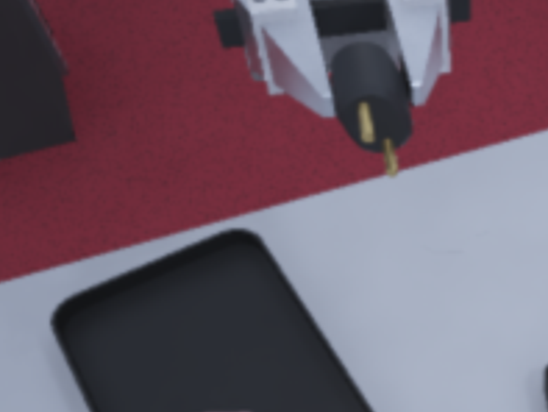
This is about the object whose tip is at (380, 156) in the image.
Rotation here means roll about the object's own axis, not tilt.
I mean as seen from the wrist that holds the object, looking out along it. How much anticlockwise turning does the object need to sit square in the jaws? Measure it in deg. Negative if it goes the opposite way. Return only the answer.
+22

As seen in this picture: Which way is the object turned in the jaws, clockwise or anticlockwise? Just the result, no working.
Anticlockwise

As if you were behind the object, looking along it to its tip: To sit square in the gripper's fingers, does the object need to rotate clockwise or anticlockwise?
Anticlockwise
